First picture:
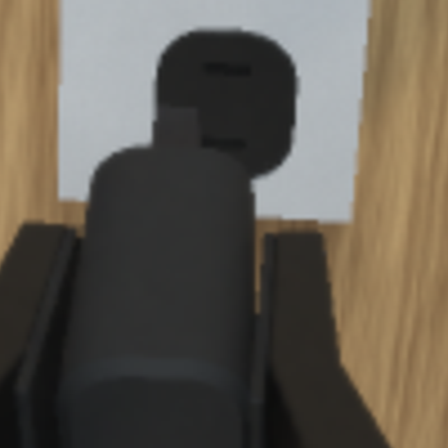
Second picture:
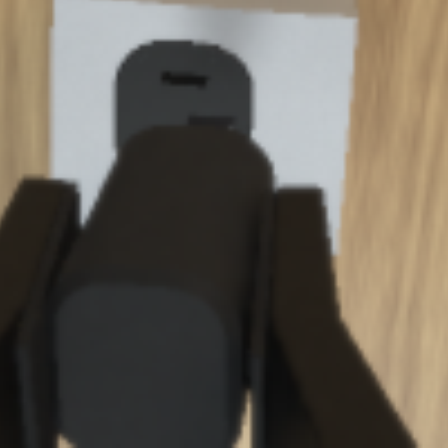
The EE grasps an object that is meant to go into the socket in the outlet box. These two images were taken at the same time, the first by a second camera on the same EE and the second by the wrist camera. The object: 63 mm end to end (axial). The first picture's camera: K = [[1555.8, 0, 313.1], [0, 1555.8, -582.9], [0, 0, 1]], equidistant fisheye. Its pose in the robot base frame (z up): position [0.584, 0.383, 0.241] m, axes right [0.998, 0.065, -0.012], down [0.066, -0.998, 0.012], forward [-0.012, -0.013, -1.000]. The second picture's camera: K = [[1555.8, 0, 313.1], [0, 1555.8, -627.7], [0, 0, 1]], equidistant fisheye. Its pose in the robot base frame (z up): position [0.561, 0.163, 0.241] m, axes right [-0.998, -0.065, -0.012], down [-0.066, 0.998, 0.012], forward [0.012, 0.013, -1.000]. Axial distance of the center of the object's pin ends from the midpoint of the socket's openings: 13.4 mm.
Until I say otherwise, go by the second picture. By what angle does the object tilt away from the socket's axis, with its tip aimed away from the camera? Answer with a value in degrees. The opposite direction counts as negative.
6
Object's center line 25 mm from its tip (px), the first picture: (171, 251)
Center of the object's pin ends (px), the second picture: (213, 159)
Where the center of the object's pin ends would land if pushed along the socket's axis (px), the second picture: (219, 117)
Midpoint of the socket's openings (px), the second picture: (183, 116)
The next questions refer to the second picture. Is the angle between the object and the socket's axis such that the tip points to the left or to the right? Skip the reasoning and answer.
Right
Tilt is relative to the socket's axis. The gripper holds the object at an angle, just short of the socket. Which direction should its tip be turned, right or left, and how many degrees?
Left, 4 degrees
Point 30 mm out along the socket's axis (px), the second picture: (162, 217)
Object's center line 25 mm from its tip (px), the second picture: (189, 233)
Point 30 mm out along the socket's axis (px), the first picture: (210, 204)
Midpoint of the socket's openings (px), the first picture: (225, 107)
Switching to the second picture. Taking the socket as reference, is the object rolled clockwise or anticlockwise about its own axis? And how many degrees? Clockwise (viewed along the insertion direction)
4° anticlockwise
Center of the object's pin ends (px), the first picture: (179, 146)
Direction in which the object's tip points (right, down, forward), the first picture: [-0.04, -0.12, 0.99]
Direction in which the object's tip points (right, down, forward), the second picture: [0.06, 0.10, 0.99]
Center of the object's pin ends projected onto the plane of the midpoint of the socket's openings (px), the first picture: (188, 106)
